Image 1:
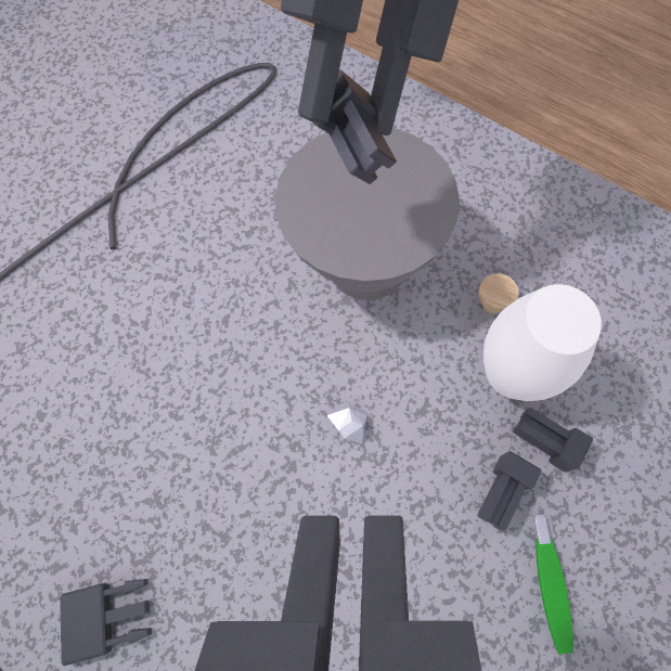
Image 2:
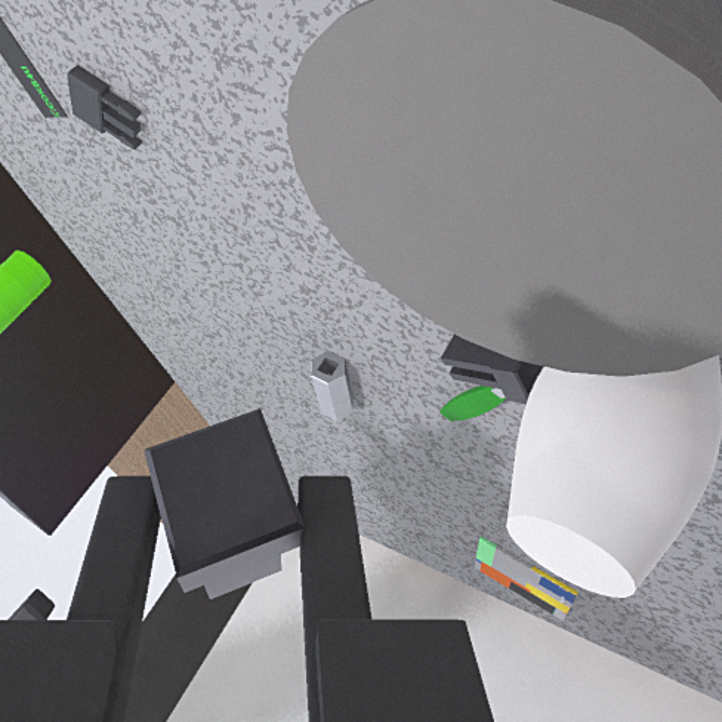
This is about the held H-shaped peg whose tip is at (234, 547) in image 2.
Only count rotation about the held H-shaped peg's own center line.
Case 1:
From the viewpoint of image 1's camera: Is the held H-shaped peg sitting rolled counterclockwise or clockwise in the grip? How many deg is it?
Clockwise, 20°
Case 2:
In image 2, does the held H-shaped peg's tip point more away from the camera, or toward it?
Away
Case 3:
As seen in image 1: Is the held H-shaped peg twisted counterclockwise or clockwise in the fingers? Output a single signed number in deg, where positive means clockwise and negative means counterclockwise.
20
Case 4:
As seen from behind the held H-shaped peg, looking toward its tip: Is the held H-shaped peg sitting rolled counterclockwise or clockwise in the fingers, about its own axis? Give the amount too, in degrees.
Counterclockwise, 20°
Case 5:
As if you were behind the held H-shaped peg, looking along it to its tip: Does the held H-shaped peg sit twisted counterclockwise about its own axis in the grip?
Yes
